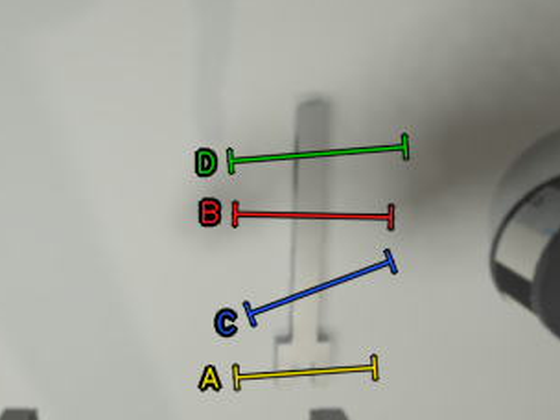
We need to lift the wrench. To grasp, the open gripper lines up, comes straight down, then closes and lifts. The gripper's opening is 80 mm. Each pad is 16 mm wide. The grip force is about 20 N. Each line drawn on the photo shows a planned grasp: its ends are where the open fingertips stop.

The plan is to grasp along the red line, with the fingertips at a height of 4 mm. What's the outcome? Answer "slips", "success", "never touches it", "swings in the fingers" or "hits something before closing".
success
